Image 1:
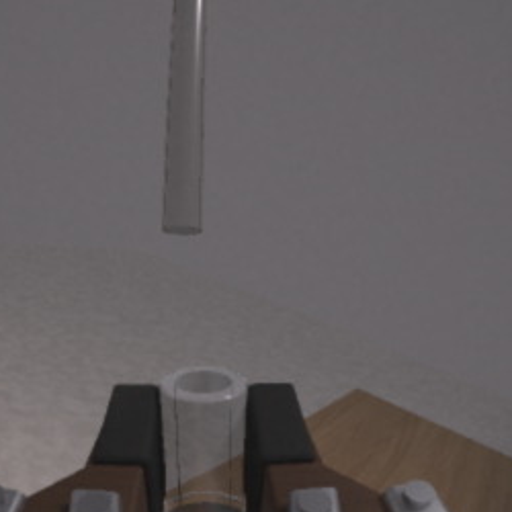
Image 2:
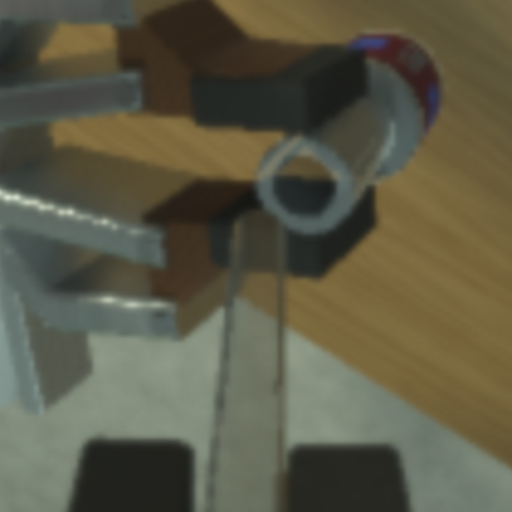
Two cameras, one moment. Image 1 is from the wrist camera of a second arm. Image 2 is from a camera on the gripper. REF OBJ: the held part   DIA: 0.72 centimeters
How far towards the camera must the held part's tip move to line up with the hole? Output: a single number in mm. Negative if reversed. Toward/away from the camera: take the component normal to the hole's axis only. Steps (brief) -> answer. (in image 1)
Image 1: tip at (182, 230), hole at (203, 381)
Image 2: tip at (259, 233), hole at (304, 186)
Let g be the gap along the axis, d the offset away from image 1's camera, and s the offset to the right in image 1
s ≈ -3.3 mm
In image 1 it looks 26.0 mm out along the axis: 0.92 g + 0.39 d + 0.01 s = 26.0
In image 2 it looks 8.7 mm out along the axis: 0.45 g - 0.6 d + 0.66 s = 8.7
Solving: g = 27.3 mm, d = 2.3 mm
=> 2.3
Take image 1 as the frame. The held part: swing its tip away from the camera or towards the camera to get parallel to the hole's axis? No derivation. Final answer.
Away
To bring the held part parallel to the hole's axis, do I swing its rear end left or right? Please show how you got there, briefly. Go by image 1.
Tip at (182, 230)
30 mm back along its center line: (186, 82)
If it were straight, that would be at (180, 63)
The difference has a component of 5.6 px right
At about 5.46 px/mm, that's 5.6 / 5.46 = 1.0 mm
Its rear end leans asin(1.0 / 30) = 2° that way, so its tip points left
=> Left
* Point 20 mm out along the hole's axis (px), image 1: (201, 274)
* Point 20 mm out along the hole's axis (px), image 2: (264, 235)
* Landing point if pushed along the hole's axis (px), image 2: (315, 167)
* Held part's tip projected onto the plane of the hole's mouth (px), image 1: (185, 377)
